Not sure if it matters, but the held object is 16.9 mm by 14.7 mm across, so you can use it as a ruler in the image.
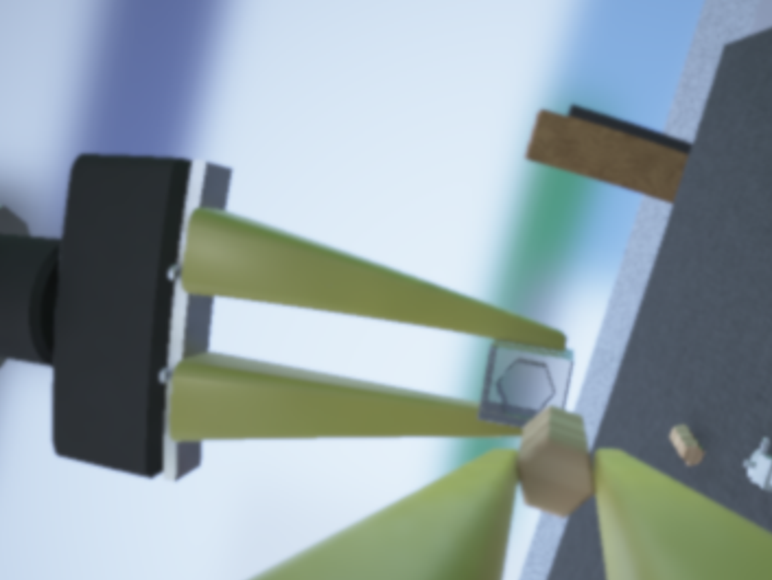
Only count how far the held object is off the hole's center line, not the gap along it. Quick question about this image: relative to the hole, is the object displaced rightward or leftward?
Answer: It's displaced rightward.

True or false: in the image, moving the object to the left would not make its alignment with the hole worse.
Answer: True

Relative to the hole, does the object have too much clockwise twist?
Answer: Yes.

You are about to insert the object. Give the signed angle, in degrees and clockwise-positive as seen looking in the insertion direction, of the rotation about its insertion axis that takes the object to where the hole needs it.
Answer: -8.3°

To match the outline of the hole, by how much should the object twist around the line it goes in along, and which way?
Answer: Anticlockwise, 8.3°.

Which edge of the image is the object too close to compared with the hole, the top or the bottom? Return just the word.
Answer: bottom

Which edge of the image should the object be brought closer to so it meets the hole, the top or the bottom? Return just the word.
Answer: top

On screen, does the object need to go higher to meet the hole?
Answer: Yes
